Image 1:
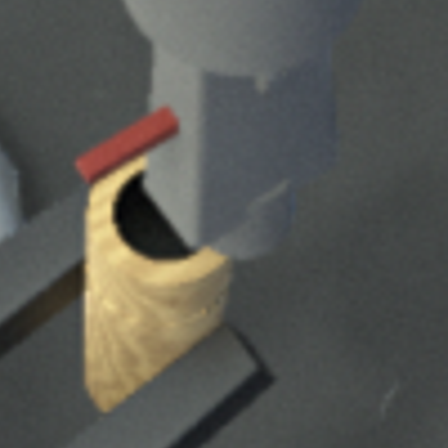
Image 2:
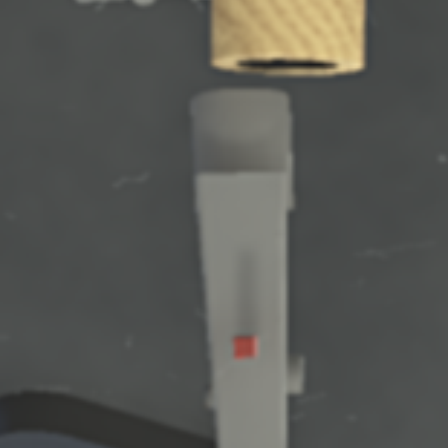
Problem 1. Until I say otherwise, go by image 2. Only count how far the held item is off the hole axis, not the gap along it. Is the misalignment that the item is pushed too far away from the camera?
Yes
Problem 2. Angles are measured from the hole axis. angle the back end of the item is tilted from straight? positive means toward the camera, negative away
+4°
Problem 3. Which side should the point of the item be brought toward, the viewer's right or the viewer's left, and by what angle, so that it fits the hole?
The viewer's right, 3°
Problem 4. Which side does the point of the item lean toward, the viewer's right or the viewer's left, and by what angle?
The viewer's left, 3°
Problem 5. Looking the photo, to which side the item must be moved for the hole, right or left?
Right
